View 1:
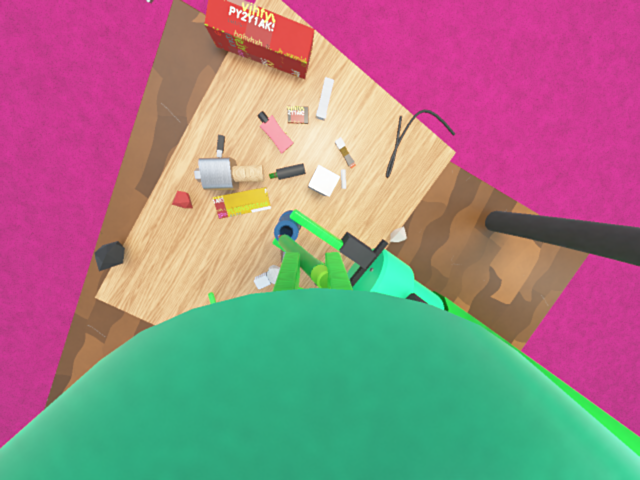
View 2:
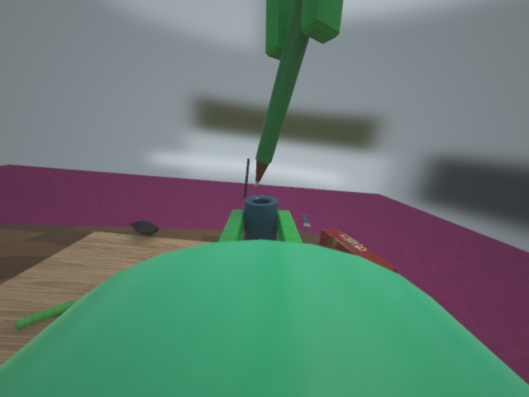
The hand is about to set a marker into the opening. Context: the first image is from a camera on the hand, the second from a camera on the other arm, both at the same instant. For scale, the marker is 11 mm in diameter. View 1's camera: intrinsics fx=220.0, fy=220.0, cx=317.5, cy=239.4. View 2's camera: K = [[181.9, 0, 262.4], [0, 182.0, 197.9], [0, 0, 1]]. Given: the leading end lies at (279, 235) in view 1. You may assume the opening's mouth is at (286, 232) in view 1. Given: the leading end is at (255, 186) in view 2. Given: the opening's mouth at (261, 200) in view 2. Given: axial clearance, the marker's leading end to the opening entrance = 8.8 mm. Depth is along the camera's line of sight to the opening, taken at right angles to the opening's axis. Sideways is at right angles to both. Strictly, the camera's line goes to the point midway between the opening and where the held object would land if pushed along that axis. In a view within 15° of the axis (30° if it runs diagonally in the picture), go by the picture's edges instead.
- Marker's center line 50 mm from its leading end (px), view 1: (294, 249)
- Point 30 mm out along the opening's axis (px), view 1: (282, 241)
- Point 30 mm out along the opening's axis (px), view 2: (261, 157)
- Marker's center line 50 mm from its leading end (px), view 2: (276, 114)
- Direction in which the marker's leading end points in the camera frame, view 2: [-0.26, 0.81, 0.53]
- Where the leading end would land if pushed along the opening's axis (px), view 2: (255, 198)
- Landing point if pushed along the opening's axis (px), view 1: (280, 233)
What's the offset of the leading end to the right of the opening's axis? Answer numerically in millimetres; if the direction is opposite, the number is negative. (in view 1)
-5
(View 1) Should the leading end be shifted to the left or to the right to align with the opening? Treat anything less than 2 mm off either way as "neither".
Right
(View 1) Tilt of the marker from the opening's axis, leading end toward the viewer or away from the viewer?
Away
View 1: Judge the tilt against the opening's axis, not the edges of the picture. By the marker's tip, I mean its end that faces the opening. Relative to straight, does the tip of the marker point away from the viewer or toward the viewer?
away
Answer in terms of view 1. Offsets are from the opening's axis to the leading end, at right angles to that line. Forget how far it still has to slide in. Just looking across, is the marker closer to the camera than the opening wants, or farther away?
farther away
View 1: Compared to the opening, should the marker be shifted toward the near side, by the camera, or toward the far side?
Toward the near side, 3 mm.
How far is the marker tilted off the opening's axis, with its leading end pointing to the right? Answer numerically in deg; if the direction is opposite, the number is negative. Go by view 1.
-18
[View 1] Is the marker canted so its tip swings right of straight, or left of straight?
Left
